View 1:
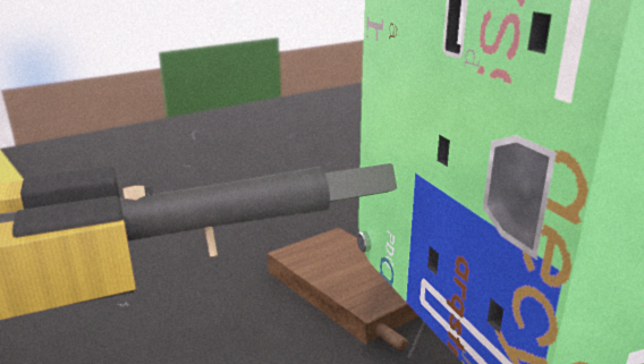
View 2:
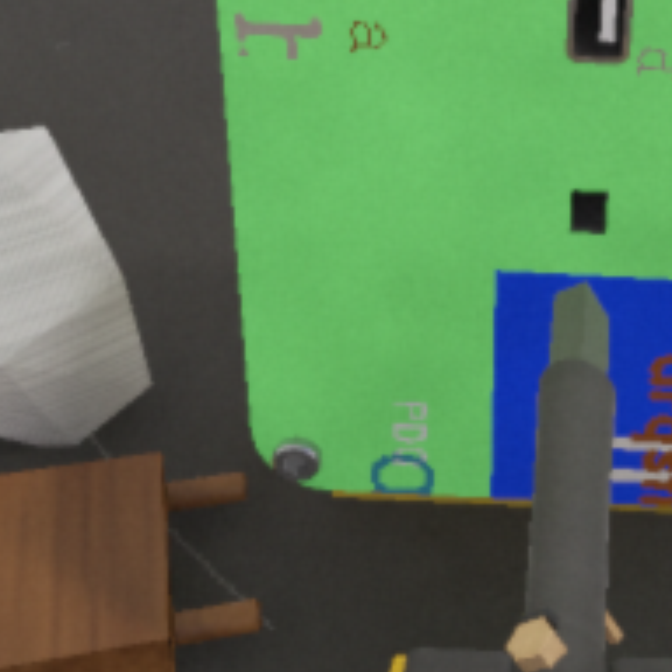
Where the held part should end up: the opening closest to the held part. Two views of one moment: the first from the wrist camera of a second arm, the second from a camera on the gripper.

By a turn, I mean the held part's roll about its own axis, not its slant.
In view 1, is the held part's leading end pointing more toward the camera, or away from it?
Away
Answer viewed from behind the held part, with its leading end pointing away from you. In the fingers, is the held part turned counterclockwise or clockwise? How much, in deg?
Counterclockwise, 29 degrees
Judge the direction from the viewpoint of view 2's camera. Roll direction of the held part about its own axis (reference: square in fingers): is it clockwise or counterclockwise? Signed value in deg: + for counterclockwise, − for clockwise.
+29
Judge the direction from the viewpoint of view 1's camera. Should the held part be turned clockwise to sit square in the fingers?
Yes
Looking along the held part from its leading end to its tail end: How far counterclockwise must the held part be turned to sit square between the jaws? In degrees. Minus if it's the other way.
+29
